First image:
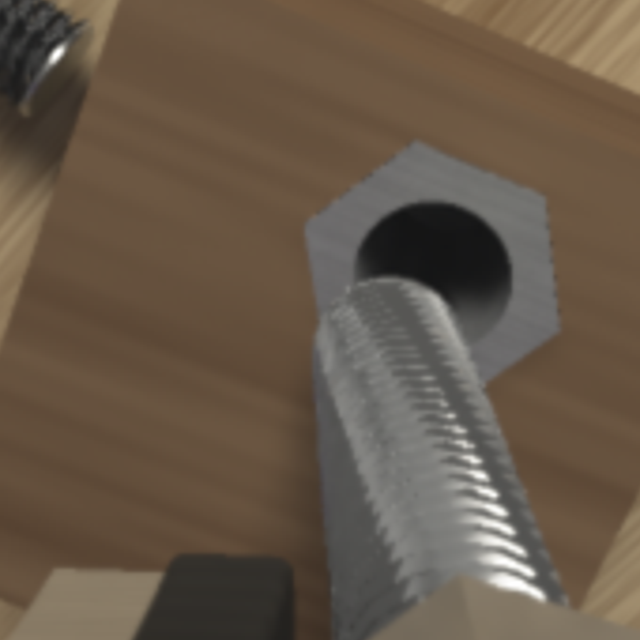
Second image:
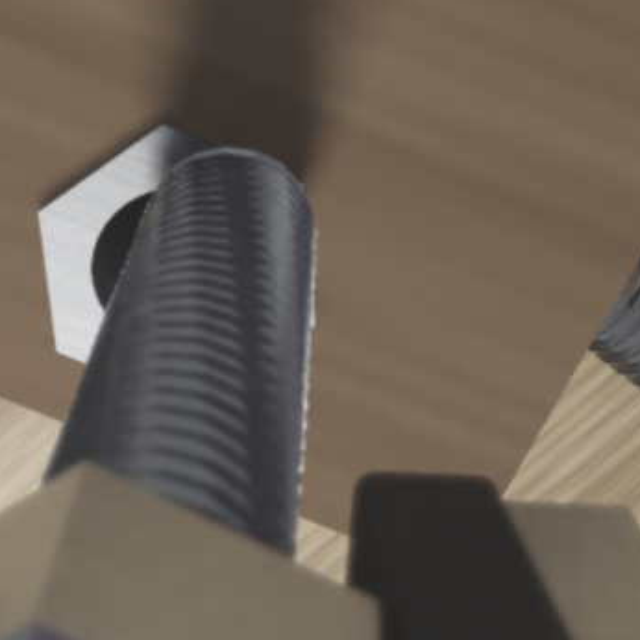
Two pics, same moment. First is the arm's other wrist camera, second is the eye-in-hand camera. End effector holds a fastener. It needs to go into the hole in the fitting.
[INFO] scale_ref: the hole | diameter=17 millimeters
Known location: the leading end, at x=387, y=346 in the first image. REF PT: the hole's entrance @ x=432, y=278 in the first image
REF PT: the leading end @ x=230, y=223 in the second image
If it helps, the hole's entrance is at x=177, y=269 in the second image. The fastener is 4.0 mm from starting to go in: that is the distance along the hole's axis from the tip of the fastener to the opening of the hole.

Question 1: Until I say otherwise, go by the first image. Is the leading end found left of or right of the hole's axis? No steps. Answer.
left
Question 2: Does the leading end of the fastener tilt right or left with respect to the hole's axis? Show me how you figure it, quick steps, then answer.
Leading end at x=387, y=346
50 mm back along its center line: x=441, y=587
If it were straight, that would be at x=326, y=587
The difference has a component of 113.0 px right
At about 14.37 px/mm, that's 113.0 / 14.37 = 7.9 mm
Its tail end leans asin(7.9 / 50) = 9° that way, so its leading end points left
Answer: left
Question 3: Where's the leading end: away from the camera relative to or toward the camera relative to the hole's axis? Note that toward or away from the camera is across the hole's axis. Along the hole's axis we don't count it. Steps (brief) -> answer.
The first image: leading end at x=387, y=346, hole at x=432, y=278
The second image: leading end at x=230, y=223, hole at x=177, y=269
Let g be the gap along the axis, d the offset away from the first image's camera, and s the offset to the right in the first image
s ≈ -3.1 mm
In the first image it looks 7.8 mm out along the axis: 0.29 g + 0.96 d + 0.04 s = 7.8
In the second image it looks -3.5 mm out along the axis: 0.37 g - 0.86 d - 0.35 s = -3.5
Solving: g = 4.0 mm, d = 7.0 mm
Answer: away
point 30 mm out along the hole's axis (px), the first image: x=414, y=380
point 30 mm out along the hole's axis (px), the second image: x=199, y=410
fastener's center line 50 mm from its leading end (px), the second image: x=173, y=488
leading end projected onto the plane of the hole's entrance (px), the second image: x=227, y=209
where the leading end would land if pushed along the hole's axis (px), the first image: x=390, y=333
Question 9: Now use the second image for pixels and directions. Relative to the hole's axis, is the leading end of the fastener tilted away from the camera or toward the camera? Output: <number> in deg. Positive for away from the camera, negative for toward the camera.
2
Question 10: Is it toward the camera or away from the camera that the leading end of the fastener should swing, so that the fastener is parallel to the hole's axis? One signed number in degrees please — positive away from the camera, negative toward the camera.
-2
